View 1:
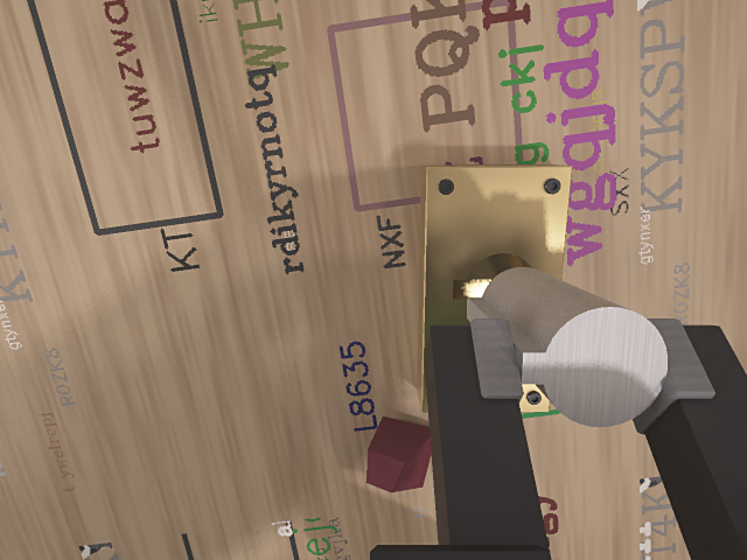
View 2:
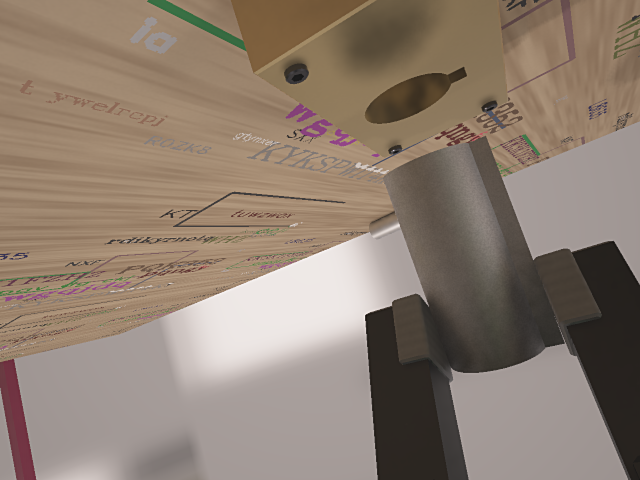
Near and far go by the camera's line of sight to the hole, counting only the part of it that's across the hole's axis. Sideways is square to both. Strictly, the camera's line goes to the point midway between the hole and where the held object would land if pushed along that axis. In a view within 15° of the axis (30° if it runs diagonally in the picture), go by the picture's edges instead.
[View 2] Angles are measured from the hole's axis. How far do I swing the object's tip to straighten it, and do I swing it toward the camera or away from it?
5°, away from the camera
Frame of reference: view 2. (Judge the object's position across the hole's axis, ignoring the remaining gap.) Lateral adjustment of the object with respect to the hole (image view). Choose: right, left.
Right
